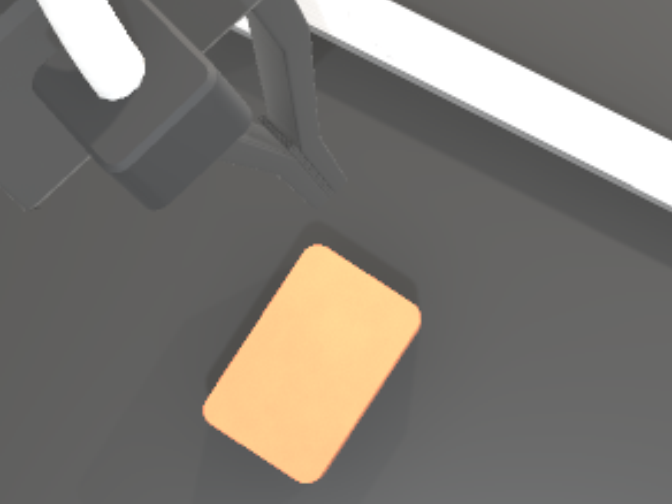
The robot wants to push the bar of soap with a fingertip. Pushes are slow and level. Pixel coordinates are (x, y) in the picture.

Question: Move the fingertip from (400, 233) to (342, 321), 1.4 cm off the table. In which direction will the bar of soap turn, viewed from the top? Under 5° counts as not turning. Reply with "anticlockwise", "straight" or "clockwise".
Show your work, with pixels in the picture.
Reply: In the picture, it goes mostly down.
The center of mass is at (314, 364).
The push's line passes through the center of mass.
Pushing down, through the center of mass, slides it with almost no turn.
Answer: straight
